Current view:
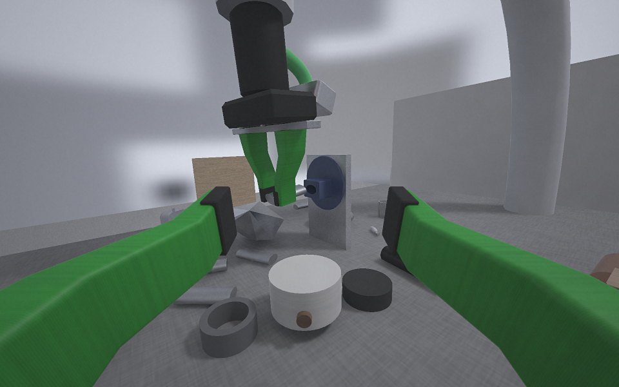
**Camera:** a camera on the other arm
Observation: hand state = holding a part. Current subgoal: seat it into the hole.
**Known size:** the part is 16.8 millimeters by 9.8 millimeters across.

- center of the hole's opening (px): [311, 189]
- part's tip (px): [301, 189]
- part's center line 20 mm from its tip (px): [287, 193]
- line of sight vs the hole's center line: 51°
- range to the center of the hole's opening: 25.6 cm
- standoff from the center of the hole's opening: 10.2 mm
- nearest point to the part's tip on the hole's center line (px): [303, 190]
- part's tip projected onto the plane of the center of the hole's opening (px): [308, 187]
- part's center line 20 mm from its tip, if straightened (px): [286, 191]

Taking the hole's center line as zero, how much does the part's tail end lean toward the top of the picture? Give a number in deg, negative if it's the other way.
-6

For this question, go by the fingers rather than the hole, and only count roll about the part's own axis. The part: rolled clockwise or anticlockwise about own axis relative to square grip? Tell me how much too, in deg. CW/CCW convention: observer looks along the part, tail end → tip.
13° clockwise

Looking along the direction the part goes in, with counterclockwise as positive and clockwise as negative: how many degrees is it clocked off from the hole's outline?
-15°

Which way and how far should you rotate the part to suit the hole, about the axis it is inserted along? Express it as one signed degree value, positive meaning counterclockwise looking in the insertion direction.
+15°

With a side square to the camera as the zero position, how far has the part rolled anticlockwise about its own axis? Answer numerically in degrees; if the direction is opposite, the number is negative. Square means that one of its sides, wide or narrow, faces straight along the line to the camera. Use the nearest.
-32

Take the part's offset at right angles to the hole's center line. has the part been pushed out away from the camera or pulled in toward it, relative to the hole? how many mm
pushed out away from the camera, 4.1 mm

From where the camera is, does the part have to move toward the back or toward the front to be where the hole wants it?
front

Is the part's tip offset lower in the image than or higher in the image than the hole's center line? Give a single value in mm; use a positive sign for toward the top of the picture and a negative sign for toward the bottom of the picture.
+2.1
